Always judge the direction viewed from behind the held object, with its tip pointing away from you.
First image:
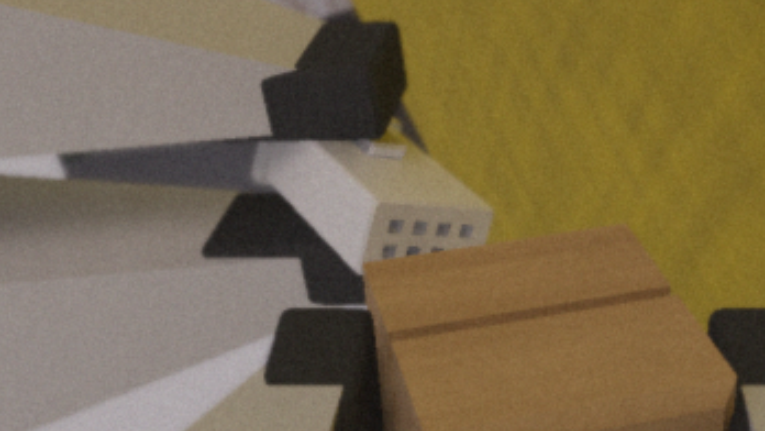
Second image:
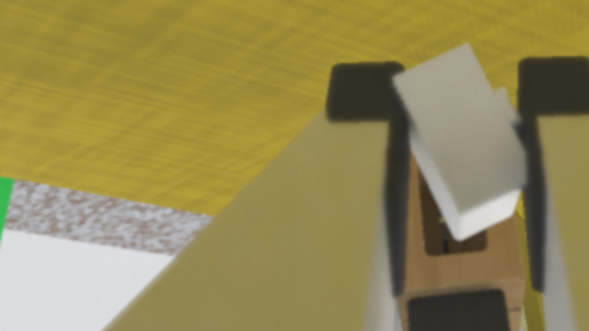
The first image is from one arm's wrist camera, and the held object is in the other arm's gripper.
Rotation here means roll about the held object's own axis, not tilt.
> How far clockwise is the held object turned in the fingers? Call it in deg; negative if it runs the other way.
-24
